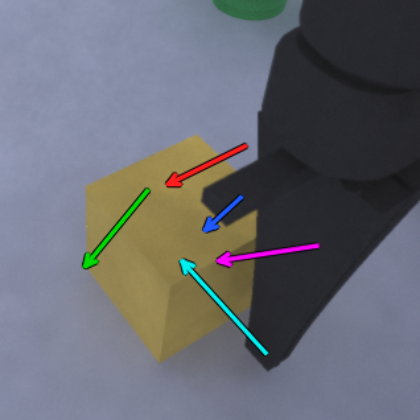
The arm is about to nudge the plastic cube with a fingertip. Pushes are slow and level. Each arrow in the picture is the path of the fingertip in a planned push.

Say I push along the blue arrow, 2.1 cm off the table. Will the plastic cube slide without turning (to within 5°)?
Yes
